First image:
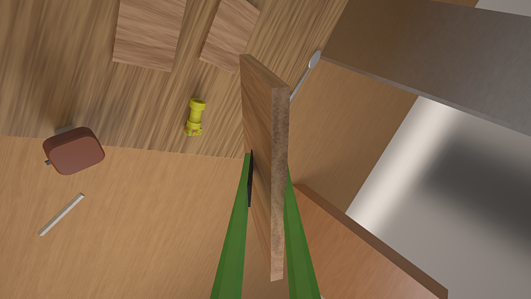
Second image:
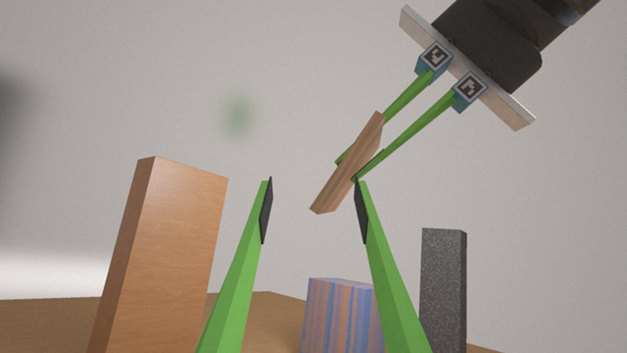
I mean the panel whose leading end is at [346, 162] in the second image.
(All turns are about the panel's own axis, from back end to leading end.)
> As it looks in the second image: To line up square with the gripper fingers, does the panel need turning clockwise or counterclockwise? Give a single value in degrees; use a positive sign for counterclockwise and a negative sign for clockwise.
-14
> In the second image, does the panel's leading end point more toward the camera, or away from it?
toward
